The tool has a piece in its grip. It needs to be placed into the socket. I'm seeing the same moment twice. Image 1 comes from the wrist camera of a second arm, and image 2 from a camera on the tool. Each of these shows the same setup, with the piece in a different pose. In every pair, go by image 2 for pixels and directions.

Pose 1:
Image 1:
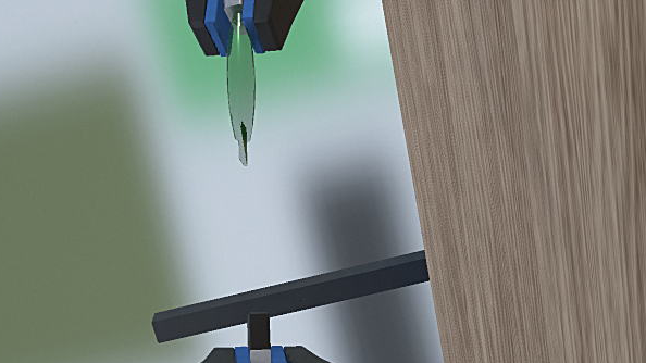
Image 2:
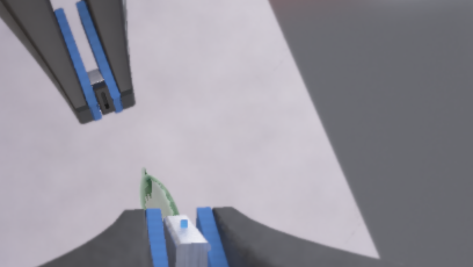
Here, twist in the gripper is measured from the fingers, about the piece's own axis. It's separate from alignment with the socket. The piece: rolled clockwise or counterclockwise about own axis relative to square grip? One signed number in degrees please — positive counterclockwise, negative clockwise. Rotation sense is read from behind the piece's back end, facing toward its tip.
-2.3
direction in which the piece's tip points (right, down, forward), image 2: [-0.15, -0.24, 0.96]

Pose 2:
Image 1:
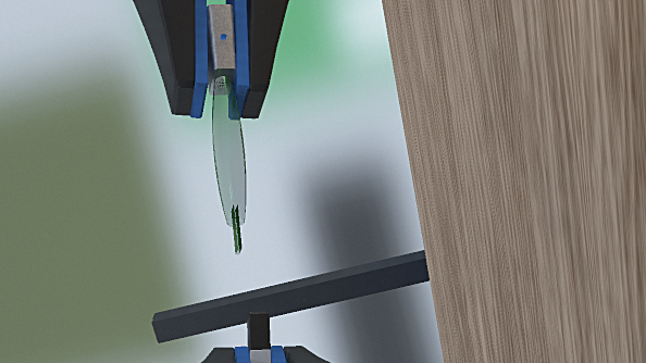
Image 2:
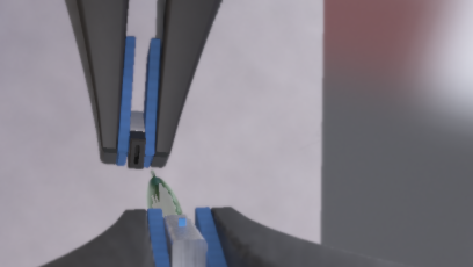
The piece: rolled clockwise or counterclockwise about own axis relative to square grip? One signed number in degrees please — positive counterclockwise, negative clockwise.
+0.1
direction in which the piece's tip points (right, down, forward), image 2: [-0.10, -0.22, 0.97]

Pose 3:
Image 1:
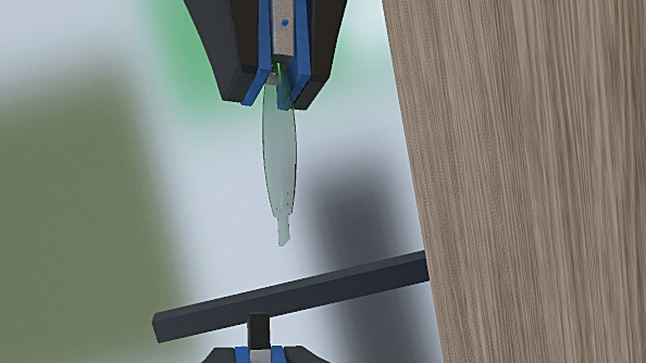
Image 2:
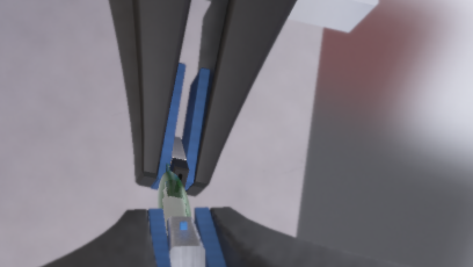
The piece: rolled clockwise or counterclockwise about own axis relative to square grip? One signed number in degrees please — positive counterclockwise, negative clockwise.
0.0
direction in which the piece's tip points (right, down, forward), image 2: [-0.03, -0.27, 0.96]

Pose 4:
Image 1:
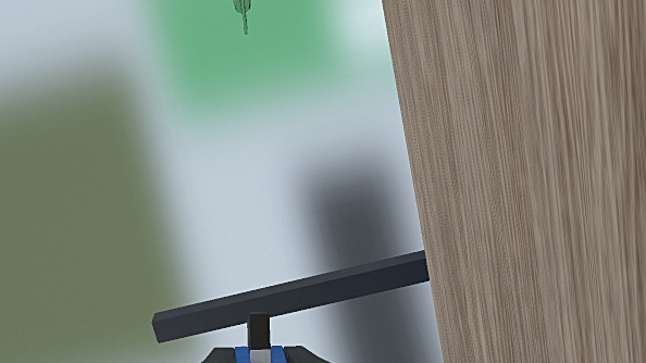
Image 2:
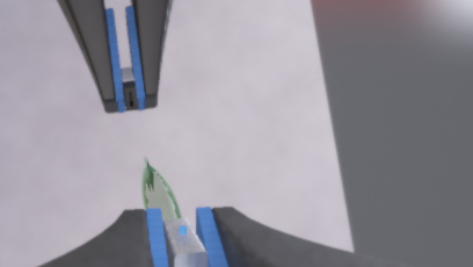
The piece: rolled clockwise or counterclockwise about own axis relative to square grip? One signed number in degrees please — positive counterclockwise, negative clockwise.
-0.2
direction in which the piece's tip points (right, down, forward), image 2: [-0.13, -0.31, 0.94]
